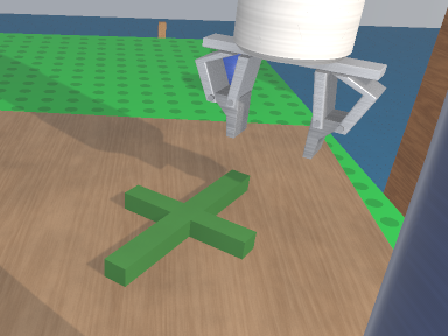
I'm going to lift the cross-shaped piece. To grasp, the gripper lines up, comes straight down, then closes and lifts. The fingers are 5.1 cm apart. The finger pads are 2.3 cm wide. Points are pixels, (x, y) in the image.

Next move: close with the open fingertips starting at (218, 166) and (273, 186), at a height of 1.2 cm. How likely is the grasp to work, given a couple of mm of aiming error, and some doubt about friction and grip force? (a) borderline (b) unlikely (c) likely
a
